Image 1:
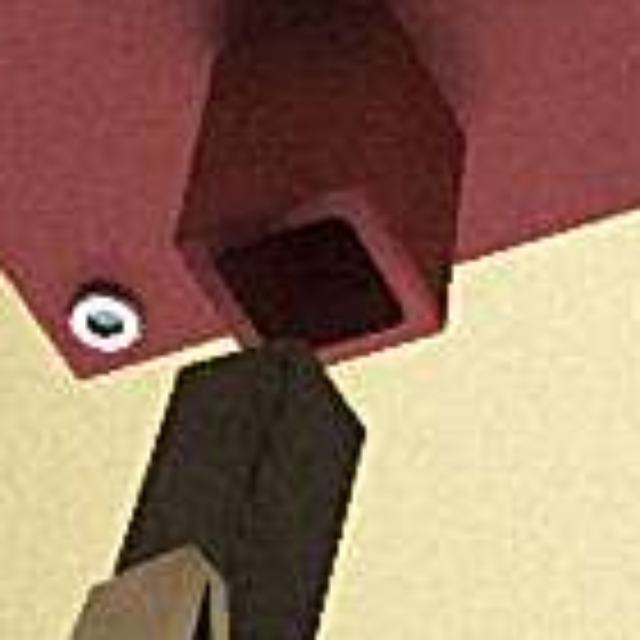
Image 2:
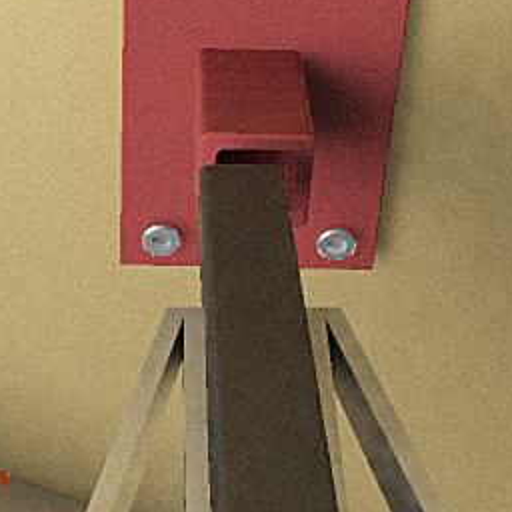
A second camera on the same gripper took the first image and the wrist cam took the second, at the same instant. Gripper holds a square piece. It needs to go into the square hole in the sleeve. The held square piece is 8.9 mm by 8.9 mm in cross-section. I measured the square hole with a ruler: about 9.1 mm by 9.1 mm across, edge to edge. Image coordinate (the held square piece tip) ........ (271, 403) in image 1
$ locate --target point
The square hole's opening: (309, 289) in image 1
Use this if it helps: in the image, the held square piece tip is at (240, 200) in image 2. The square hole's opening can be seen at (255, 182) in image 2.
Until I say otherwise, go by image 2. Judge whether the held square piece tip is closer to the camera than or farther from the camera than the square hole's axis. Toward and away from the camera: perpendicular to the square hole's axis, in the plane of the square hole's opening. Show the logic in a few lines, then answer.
Image 2: leading end at (240, 200), square hole at (255, 182)
Image 1: leading end at (271, 403), square hole at (309, 289)
Let g be the gap along the axis, d the offset away from image 2's camera, and s the offset to the right in image 2
s ≈ -1.8 mm
In image 2 it looks 1.7 mm out along the axis: 0.6 g + 0.8 d + 0.01 s = 1.7
In image 1 it looks 7.0 mm out along the axis: 0.66 g - 0.5 d - 0.57 s = 7.0
Solving: g = 6.8 mm, d = -3.0 mm
Answer: Closer
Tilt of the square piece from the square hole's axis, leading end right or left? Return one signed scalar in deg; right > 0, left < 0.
-1
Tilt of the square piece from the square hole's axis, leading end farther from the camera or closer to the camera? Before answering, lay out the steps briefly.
If it were straight, the square piece would be seen about 38° from end-on
It's seen about 32° from end-on
Its rear end leans 38 - 32 = 6° closer to the camera, so its leading end points farther from the camera
Answer: Farther
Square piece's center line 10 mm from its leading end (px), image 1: (236, 529)
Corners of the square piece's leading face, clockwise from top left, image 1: (170, 368), (301, 333), (373, 439), (243, 471)
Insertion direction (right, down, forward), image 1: [0.15, -0.62, 0.77]
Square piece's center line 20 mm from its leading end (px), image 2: (252, 317)
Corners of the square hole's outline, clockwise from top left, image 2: (215, 148), (299, 150), (292, 216), (212, 214)
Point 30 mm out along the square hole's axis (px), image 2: (274, 380)
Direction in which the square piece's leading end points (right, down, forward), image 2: [0.00, -0.42, 0.91]
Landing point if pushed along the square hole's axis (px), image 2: (237, 162)
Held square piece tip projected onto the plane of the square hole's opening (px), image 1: (285, 326)
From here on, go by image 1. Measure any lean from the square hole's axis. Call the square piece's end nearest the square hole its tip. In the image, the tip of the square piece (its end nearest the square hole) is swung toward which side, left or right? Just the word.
right
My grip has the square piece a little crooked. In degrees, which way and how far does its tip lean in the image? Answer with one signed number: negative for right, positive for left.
-4°
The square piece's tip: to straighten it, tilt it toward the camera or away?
Away, by 3°.
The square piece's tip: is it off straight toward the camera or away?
Toward, by 3°.
